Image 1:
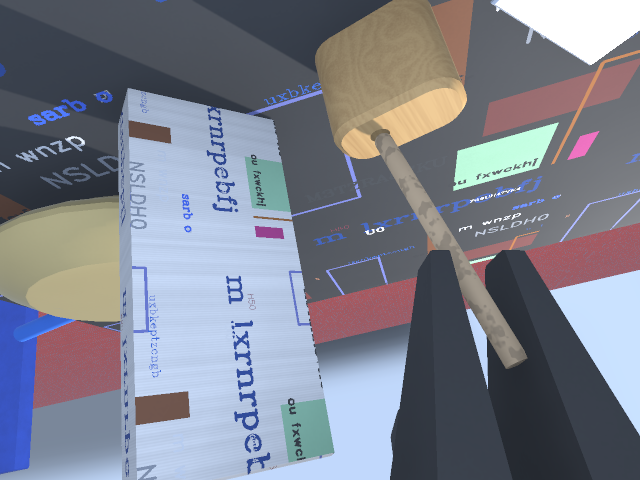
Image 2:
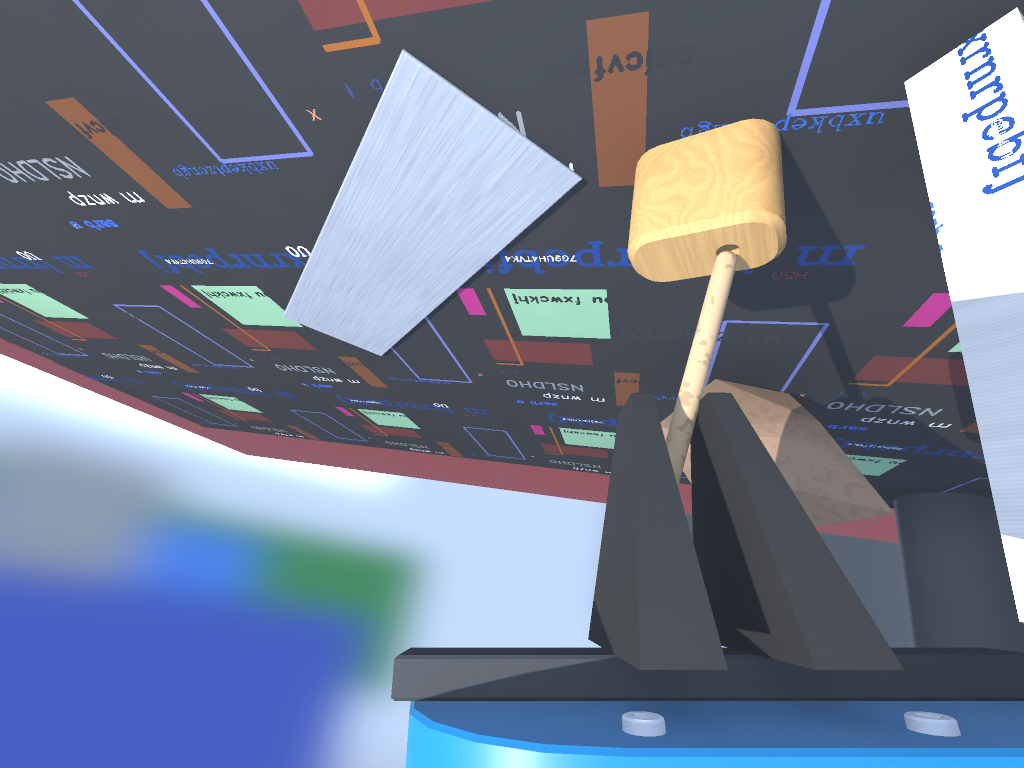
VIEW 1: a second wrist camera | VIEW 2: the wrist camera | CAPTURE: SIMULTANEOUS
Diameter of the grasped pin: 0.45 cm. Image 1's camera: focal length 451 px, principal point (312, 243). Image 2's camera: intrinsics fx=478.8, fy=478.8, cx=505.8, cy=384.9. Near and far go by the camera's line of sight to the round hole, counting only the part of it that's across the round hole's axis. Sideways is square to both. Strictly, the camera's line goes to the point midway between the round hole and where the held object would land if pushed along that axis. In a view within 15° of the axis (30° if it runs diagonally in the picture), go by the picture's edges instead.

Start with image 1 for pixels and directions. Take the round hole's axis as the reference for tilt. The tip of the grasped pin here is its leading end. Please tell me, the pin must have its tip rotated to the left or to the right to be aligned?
To the right.

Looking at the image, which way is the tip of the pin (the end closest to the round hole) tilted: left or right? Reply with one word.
left

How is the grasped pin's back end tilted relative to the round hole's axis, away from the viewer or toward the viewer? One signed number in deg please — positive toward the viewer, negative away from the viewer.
5
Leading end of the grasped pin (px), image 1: (380, 136)
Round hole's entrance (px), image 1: (380, 135)
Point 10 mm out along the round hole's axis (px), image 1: (389, 168)
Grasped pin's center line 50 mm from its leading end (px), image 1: (485, 311)
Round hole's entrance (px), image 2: (728, 251)
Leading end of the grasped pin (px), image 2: (728, 252)
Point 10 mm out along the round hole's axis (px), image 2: (728, 289)
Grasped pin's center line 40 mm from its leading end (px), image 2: (683, 419)
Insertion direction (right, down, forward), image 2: [0.18, -0.91, 0.38]
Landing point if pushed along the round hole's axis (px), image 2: (728, 251)
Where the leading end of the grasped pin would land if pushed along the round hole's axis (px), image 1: (380, 135)

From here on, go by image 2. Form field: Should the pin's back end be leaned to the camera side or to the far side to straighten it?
The back end should be leaned 4° to the camera side.
